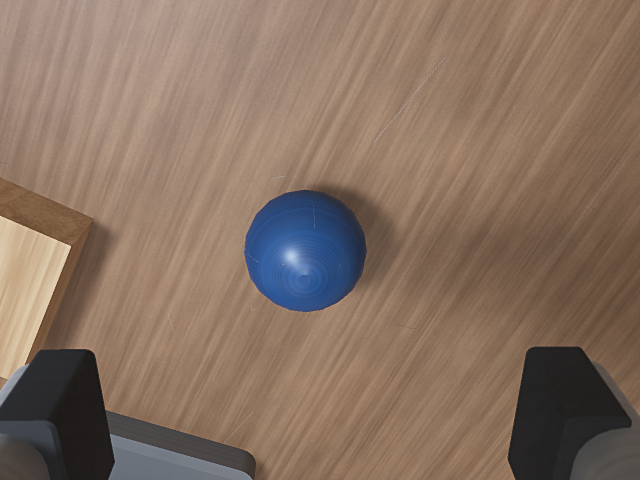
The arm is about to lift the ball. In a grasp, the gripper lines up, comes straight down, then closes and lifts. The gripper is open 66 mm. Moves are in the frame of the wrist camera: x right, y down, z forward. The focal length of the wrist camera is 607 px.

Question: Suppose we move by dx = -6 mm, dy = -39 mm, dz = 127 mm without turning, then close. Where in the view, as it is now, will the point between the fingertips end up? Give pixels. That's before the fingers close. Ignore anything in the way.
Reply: (299, 207)

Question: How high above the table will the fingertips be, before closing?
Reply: 36 mm

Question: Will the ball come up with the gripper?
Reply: No.
